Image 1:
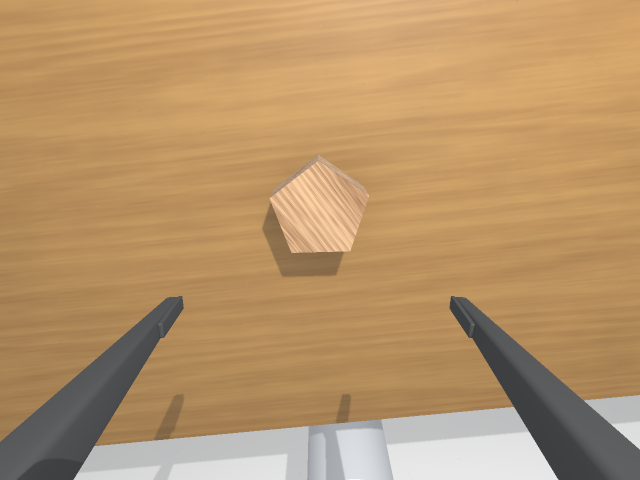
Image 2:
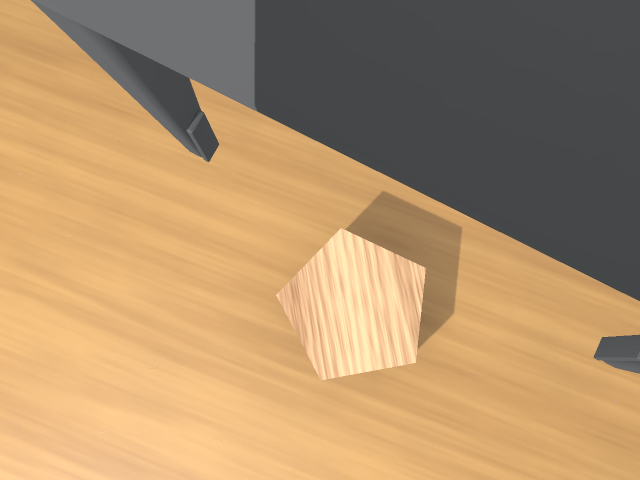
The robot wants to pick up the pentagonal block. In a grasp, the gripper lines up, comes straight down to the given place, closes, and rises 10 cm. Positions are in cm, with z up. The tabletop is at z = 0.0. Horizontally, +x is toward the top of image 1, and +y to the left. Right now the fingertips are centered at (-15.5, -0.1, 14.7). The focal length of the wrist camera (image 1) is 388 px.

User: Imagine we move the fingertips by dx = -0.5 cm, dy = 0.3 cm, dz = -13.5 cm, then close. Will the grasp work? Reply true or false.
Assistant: true
